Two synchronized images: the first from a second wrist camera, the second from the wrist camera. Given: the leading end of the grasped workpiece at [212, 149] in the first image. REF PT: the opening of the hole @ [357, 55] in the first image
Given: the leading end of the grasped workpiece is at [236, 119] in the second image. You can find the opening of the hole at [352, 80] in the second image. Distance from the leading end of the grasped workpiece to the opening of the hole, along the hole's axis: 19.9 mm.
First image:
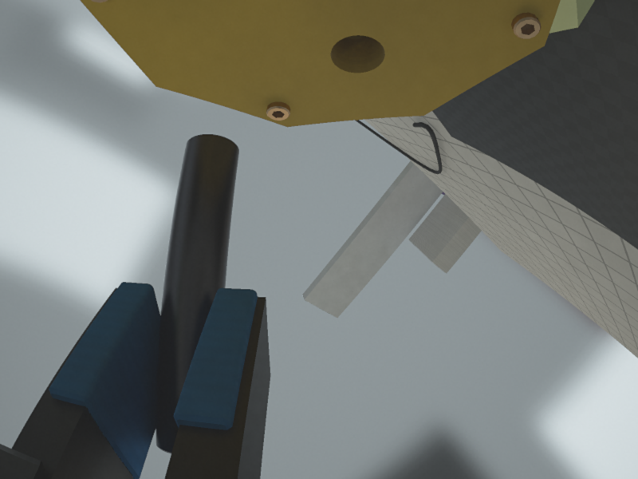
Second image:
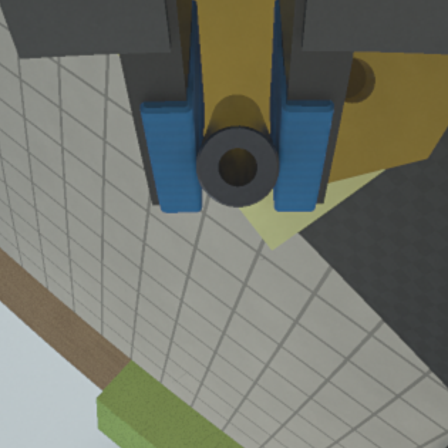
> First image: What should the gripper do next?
Shift the grasped workpiece 28 mm to the right and 9 mm toward the viewer. Then slide it straight in.
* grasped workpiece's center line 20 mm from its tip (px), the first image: [198, 246]
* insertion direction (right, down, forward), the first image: [0.02, -0.96, 0.29]
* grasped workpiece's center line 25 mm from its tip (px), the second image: [237, 135]
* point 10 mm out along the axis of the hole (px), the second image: [360, 84]
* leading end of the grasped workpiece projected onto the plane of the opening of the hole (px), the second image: [236, 108]
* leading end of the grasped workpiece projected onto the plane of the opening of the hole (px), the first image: [226, 74]
